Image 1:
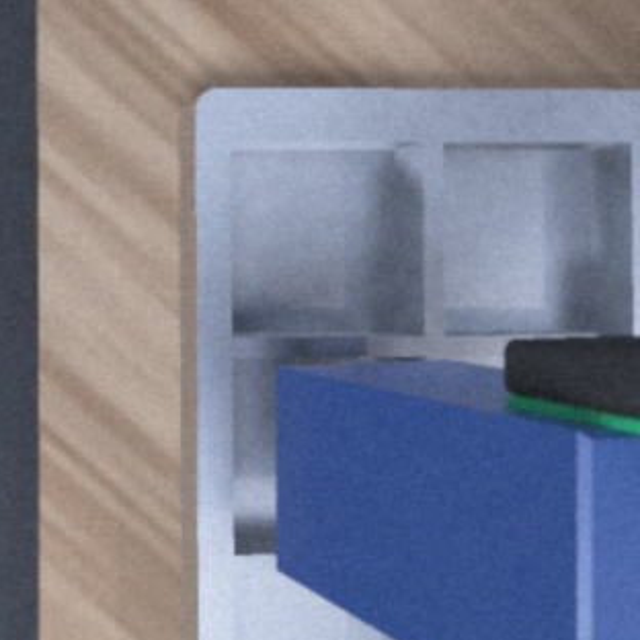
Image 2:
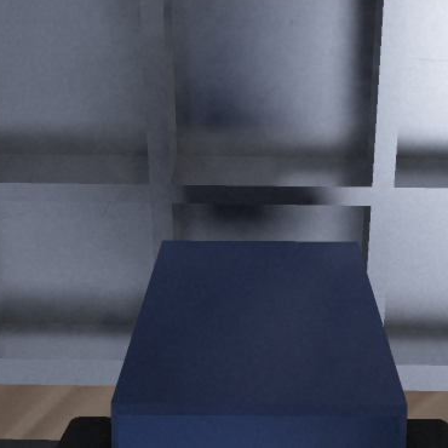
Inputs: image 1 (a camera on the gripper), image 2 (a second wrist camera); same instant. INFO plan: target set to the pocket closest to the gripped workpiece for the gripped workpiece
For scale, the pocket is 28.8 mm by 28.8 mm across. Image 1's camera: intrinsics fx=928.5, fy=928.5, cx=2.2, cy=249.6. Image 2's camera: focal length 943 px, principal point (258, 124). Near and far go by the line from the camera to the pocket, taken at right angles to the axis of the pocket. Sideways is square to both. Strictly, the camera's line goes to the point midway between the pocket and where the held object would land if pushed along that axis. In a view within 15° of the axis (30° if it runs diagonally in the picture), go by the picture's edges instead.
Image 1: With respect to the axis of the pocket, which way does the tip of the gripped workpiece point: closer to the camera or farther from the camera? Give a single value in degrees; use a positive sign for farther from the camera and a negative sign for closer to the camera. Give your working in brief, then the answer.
Tip at (360, 460)
30 mm back along its center line: (545, 523)
If it were straight, that would be at (482, 521)
The difference has a component of 62.1 px farther from the camera
At about 9.44 px/mm, that's 62.1 / 9.44 = 6.6 mm
Its rear end leans asin(6.6 / 30) = 13° that way, so its tip points closer to the camera
So: -13

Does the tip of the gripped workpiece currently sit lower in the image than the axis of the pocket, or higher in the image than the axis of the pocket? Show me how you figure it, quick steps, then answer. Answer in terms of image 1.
Tip at (360, 460), pocket at (329, 455)
Gap along the axis ≈ 10.5 mm
Pushed straight in, it lands at (330, 445)
Its miss has a component of 9.0 px up in the image
Scale that way ≈ 6.8 px/mm
Offset = 9.0 / 6.8 = 1.3 mm
So: higher

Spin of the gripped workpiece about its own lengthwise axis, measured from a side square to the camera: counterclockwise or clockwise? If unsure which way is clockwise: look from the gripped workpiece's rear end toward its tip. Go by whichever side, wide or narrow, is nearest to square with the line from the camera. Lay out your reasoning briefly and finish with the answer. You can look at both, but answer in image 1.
Across its tip, its midline runs from (360, 367) to (360, 554)
Square to the camera, that would run from (386, 371) to (333, 551)
So it's rolled about 19° counterclockwise
So: counterclockwise
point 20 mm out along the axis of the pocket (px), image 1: (391, 488)
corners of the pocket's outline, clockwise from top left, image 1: (232, 358), (424, 356), (426, 552), (233, 555)
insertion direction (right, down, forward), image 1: [-0.04, 0.02, 1.00]
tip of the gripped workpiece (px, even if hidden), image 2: (259, 330)
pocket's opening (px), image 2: (270, 287)
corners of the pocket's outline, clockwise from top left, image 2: (171, 203), (371, 205), (361, 364), (178, 361)
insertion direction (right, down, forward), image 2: [0.02, -0.43, 0.90]
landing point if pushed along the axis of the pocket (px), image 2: (260, 286)

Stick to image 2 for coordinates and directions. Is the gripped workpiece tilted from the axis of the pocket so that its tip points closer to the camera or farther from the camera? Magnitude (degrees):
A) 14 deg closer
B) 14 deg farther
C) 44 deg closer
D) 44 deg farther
B

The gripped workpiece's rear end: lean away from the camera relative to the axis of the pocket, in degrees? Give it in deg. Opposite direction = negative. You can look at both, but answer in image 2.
-14

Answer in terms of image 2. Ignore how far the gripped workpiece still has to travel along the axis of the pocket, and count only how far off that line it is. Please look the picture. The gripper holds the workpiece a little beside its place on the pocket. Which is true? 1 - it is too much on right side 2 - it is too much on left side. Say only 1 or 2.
2
